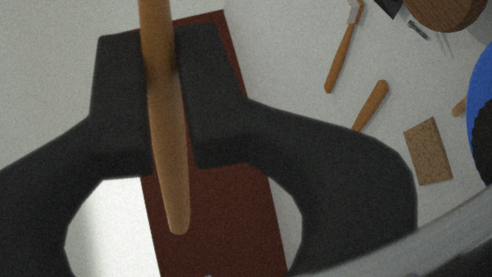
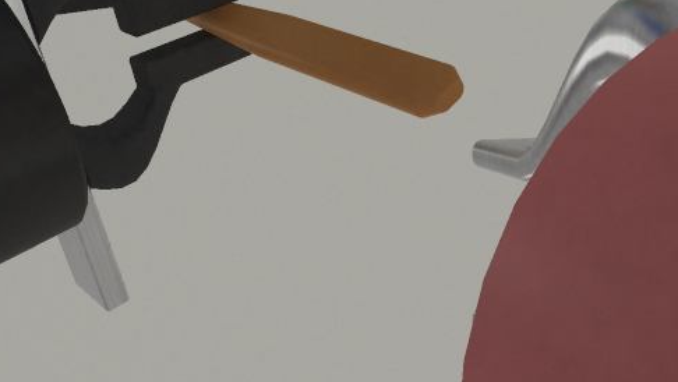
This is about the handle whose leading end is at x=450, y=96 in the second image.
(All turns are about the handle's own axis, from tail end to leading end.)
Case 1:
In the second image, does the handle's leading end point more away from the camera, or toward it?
toward

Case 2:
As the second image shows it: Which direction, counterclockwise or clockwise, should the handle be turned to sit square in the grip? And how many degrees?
15 deg clockwise
